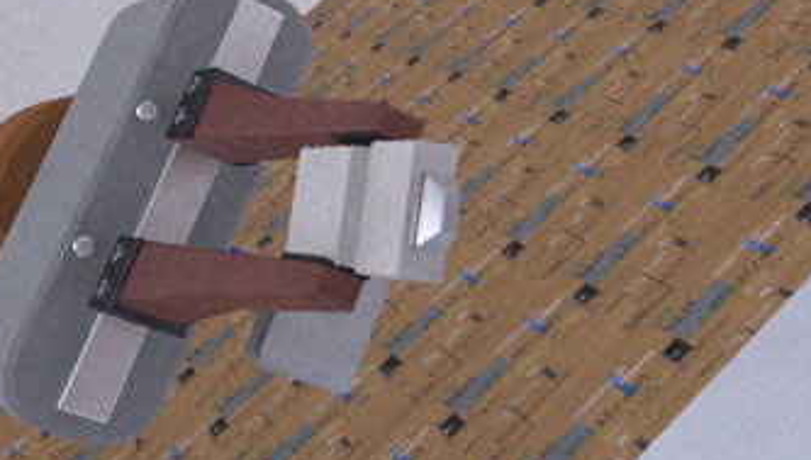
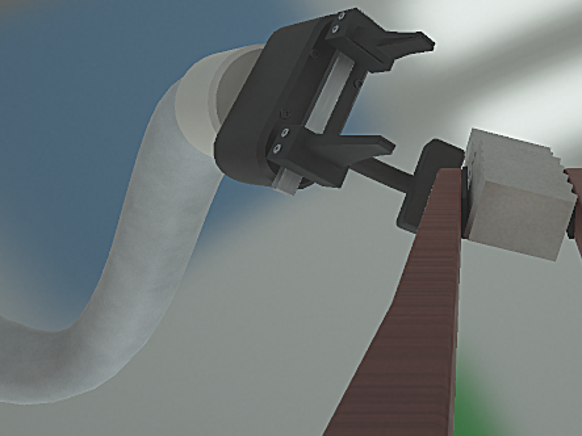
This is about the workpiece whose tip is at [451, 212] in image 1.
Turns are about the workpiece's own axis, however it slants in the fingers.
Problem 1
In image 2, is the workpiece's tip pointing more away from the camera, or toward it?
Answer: Away
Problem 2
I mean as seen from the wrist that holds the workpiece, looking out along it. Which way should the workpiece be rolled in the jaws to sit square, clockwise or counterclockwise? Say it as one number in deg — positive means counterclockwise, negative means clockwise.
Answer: 15
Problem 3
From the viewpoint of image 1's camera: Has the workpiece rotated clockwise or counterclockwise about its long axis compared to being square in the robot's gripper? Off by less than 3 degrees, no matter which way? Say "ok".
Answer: Counterclockwise
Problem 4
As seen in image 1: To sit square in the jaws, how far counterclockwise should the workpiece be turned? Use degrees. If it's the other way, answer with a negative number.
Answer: -15
